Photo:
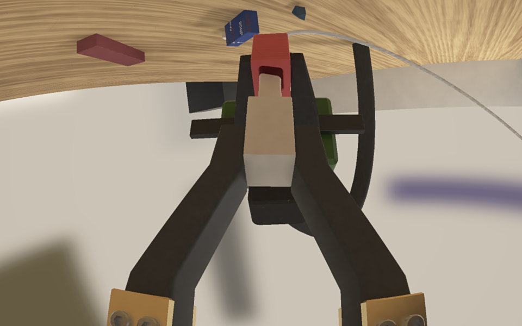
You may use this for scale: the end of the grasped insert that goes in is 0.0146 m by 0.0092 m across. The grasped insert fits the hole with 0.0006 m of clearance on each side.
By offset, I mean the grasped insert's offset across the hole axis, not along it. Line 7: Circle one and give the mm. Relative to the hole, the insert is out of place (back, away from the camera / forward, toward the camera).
Back, away from the camera, 2 mm

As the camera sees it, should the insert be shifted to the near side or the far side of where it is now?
the near side

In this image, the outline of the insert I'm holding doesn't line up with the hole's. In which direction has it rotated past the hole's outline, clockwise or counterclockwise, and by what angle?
Clockwise, 4°.

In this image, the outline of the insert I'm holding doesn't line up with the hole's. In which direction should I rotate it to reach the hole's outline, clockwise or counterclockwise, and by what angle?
Counterclockwise, 4°.

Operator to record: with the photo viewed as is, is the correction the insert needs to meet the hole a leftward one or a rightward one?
Rightward

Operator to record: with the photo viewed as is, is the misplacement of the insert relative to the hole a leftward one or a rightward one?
Leftward
